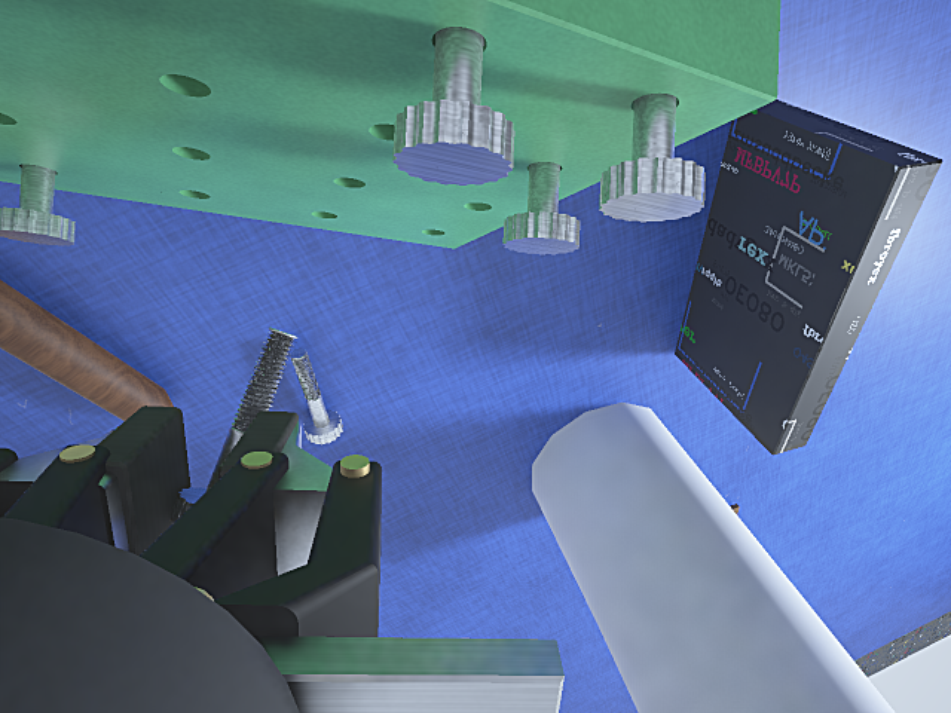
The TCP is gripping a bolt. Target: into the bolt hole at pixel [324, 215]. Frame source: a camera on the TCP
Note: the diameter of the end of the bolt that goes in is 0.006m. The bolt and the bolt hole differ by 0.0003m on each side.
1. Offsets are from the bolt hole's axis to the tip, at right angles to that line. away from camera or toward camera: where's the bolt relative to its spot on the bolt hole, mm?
toward camera, 38 mm
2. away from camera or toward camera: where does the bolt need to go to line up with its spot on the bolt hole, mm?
away from camera, 38 mm
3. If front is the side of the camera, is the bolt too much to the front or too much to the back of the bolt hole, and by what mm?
Too much to the front, 38 mm.
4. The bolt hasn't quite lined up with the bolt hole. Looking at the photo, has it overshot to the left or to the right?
It has overshot to the left.
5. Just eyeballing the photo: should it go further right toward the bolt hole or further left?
It should go further right.
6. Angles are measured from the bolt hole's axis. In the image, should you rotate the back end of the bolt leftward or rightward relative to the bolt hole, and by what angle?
Rightward, 16.6°
